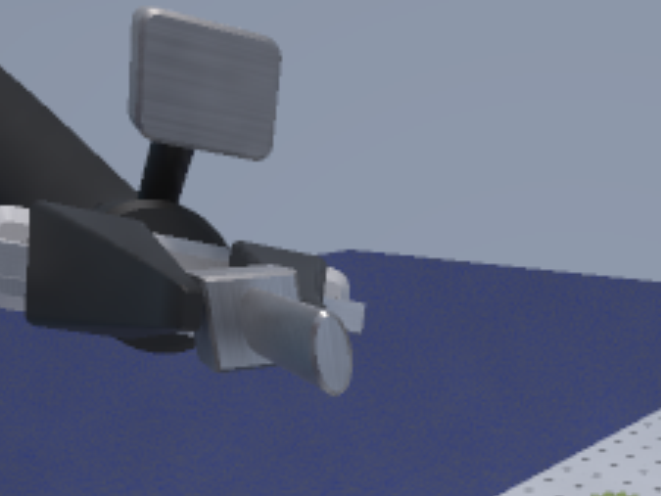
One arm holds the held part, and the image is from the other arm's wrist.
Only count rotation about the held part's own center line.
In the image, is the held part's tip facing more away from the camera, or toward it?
Toward
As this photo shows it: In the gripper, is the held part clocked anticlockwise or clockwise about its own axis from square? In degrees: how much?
14.8 deg anticlockwise
